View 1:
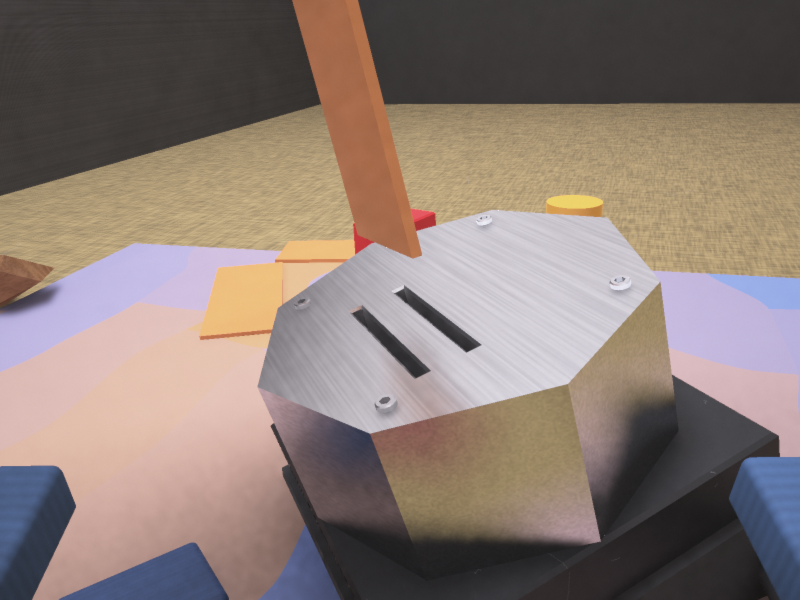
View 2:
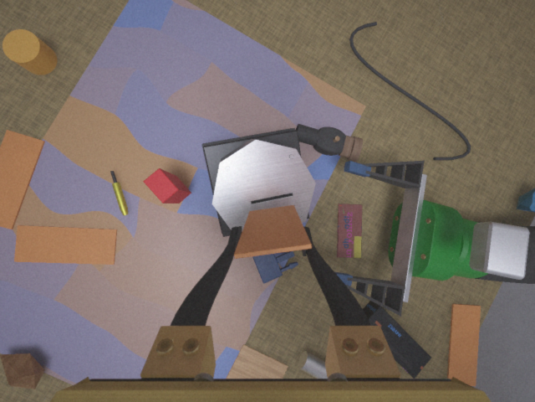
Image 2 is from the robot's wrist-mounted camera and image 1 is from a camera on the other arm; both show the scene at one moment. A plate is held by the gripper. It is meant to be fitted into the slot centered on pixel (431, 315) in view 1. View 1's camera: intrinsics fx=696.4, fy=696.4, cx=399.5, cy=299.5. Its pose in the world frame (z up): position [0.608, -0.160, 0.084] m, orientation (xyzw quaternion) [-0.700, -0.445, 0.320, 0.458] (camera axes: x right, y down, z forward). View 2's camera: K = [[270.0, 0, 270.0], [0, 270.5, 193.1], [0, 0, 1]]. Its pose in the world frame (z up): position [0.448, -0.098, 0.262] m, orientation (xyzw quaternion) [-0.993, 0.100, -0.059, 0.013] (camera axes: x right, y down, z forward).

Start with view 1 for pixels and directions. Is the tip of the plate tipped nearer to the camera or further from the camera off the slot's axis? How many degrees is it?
nearer, 10°
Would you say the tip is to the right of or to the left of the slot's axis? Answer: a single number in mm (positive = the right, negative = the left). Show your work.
Tip at (386, 244), slot at (431, 315)
Gap along the axis ≈ 18.5 mm
Pushed straight in, it lands at (409, 316)
Its miss has a component of 21.4 px to the left
Scale that way ≈ 4.42 px/mm
Offset = 21.4 / 4.42 = 4.8 mm
Answer: -4.8
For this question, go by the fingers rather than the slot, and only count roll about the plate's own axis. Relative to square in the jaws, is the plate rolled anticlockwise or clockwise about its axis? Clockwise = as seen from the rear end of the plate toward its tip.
anticlockwise
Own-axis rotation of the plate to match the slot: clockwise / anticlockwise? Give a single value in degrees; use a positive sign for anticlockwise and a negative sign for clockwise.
2
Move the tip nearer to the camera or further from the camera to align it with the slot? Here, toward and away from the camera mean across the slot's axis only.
nearer
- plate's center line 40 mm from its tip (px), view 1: (335, 54)
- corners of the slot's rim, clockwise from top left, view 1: (394, 290), (403, 286), (478, 345), (467, 350)
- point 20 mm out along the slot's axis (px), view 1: (407, 236)
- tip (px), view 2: (271, 209)
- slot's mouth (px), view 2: (272, 198)
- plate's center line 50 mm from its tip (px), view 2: (272, 225)
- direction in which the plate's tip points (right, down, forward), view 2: [0.00, -0.15, 0.99]
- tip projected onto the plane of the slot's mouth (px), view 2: (268, 203)
